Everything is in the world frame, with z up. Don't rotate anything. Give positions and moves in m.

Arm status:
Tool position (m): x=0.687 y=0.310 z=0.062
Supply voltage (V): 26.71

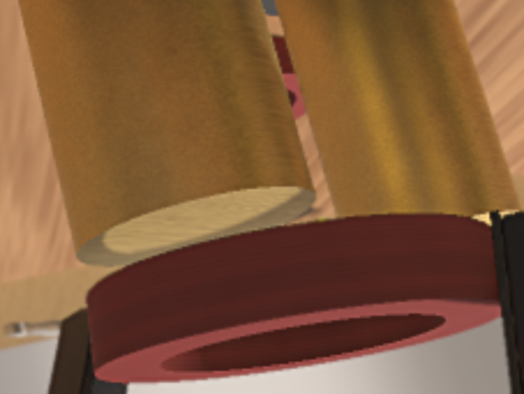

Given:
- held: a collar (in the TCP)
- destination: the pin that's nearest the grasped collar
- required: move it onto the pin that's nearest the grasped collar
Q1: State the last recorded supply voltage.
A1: 26.71 V
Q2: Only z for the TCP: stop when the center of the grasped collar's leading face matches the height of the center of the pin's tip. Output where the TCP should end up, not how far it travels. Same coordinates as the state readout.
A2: x=0.687 y=0.310 z=0.055
